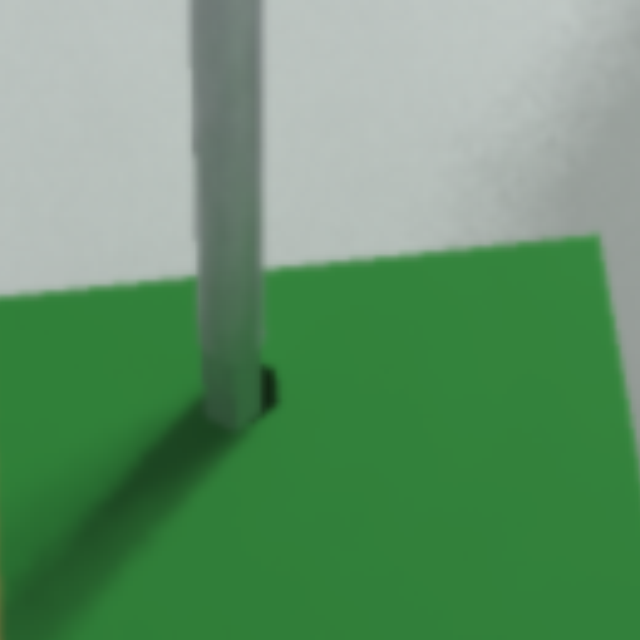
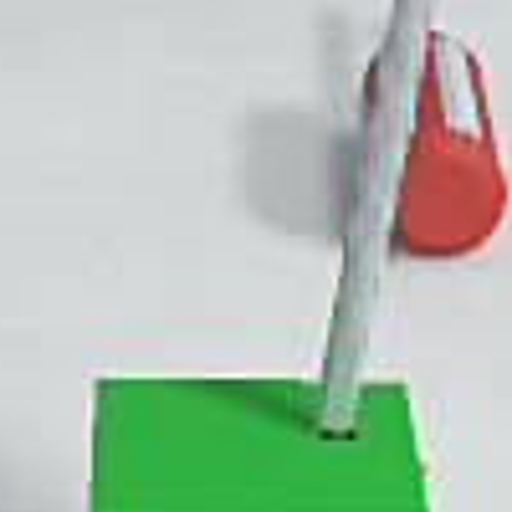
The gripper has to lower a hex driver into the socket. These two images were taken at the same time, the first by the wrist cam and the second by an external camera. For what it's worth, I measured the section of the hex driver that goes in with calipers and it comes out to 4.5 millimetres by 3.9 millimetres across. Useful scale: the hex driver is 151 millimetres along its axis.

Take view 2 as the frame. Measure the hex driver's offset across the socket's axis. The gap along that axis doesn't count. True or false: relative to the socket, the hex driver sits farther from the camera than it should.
True

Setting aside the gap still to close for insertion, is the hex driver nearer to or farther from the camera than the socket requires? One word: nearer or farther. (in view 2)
farther

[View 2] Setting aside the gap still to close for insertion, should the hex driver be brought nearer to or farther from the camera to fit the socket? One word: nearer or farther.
nearer

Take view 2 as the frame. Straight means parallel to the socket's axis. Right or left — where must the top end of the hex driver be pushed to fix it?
It must be pushed to the left.

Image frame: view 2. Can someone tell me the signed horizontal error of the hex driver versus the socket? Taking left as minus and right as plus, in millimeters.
-1 mm

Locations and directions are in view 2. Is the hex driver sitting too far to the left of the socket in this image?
Yes

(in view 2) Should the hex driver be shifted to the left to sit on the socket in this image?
No
